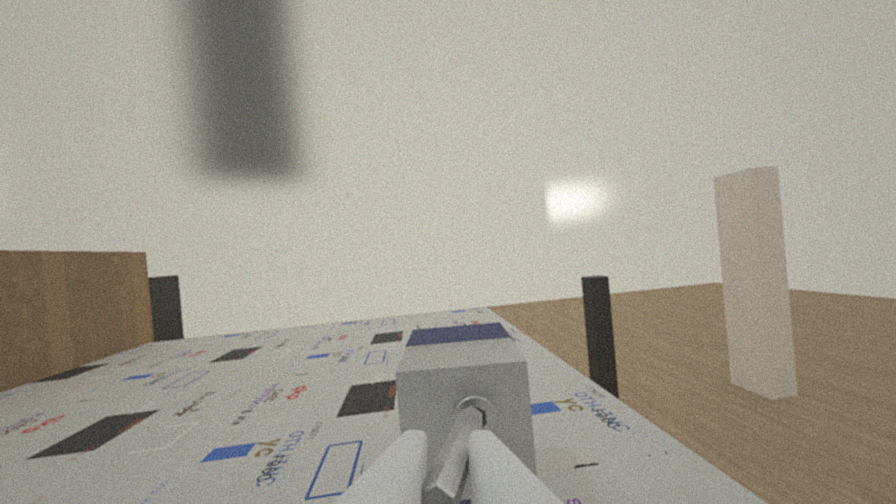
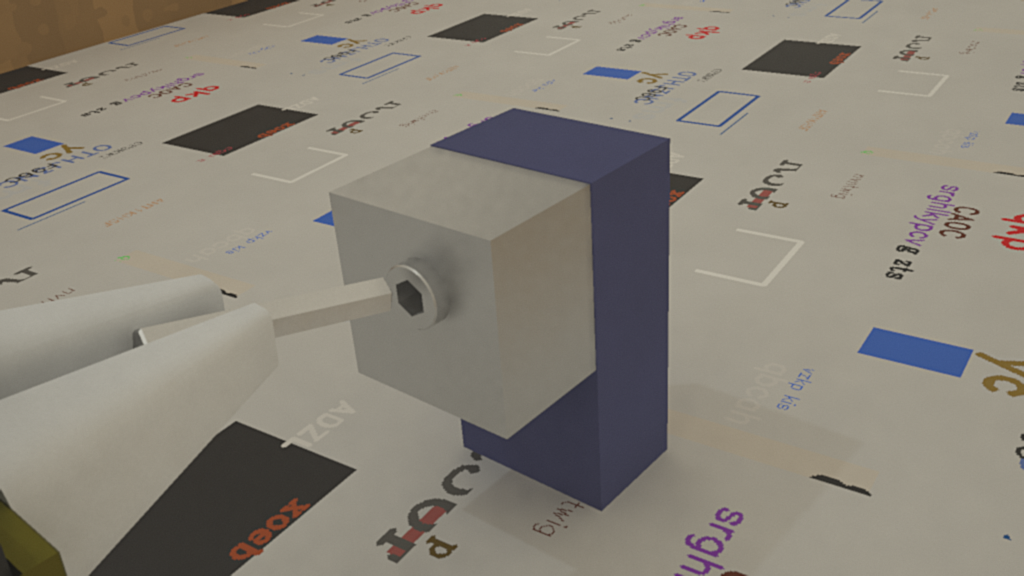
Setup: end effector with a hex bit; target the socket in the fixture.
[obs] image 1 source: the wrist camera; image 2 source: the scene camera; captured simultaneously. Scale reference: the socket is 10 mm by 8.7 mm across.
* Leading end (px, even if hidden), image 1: (471, 418)
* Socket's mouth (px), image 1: (475, 418)
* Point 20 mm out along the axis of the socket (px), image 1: (480, 448)
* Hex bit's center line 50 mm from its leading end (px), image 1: (443, 488)
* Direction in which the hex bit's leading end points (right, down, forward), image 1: [0.19, 0.16, 0.97]
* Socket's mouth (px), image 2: (409, 298)
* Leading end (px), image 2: (383, 294)
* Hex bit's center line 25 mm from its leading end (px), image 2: (286, 316)
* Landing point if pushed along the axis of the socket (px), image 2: (403, 283)
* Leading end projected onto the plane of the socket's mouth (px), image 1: (470, 410)
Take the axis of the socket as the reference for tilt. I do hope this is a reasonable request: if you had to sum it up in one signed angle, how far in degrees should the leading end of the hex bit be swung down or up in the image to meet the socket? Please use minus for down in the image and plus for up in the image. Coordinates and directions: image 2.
+14°
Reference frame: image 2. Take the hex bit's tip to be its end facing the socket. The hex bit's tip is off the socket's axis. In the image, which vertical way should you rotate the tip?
Up
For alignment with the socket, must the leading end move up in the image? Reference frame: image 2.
No
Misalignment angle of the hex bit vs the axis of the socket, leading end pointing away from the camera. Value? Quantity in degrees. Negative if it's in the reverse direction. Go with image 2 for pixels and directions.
-3
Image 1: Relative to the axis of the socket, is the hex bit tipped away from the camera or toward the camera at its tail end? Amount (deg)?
Toward, 11°
